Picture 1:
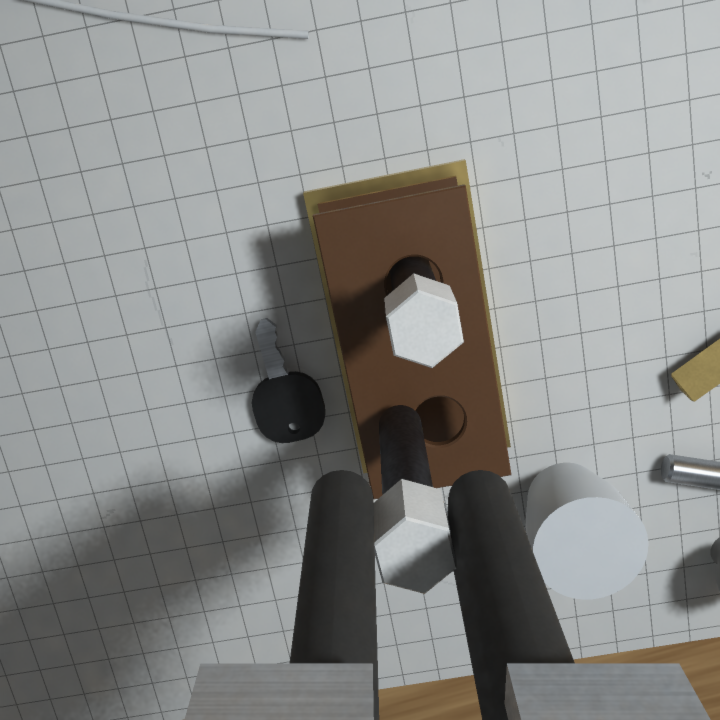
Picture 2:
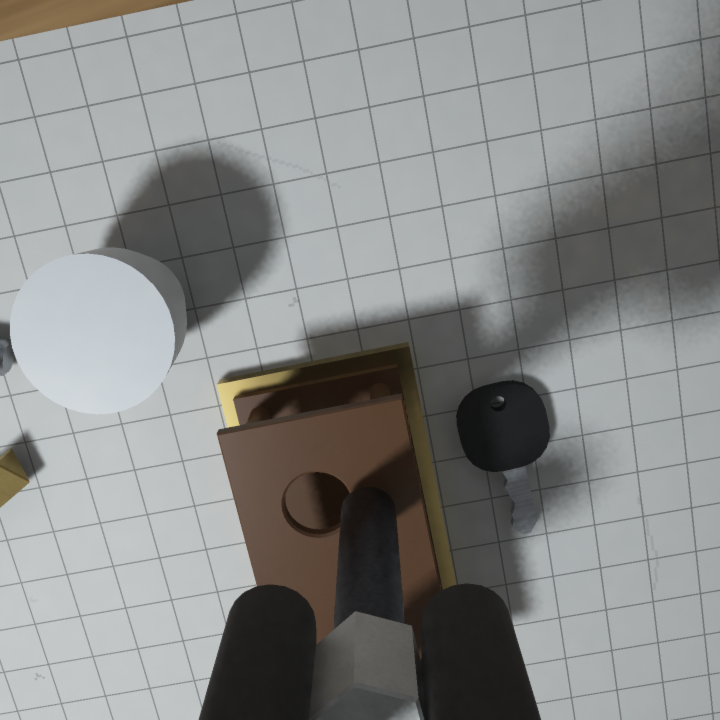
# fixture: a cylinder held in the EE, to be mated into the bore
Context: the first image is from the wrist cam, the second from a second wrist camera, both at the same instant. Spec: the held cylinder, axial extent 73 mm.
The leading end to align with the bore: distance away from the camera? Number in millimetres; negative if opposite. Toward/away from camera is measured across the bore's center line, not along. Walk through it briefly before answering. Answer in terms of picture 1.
Picture 1: leading end at (400, 425), bore at (438, 421)
Picture 2: leading end at (368, 512), bore at (317, 504)
Let g be the gap along the axis, d the offset away from picture 1's camera, and s the offset to the right in picture 1
s ≈ -11.0 mm
In picture 1 it looks -1.5 mm out along the axis: 0.37 g + 0.93 d + 0.06 s = -1.5
In picture 2 it looks 0.4 mm out along the axis: 0.41 g - 0.87 d + 0.27 s = 0.4
Solving: g = 3.4 mm, d = -2.3 mm
=> 2.3

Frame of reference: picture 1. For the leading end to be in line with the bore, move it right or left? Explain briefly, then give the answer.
Leading end at (400, 425), bore at (438, 421)
Gap along the axis ≈ 3.4 mm
Pushed straight in, it lands at (399, 420)
Its miss has a component of 38.5 px left
Scale that way ≈ 3.5 px/mm
Offset = 38.5 / 3.5 = 11.0 mm
=> right

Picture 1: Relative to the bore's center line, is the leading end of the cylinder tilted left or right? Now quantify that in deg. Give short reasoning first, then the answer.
Leading end at (400, 425)
50 mm back along its center line: (409, 505)
If it were straight, that would be at (408, 505)
The difference has a component of 1.2 px right
At about 4.4 px/mm, that's 1.2 / 4.4 = 0.3 mm
Its tail end leans asin(0.3 / 50) = 0° that way
=> 0°
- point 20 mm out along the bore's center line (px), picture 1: (444, 449)
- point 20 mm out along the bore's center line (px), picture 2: (312, 546)
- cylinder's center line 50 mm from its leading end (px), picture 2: (369, 642)
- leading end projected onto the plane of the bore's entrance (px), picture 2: (368, 505)
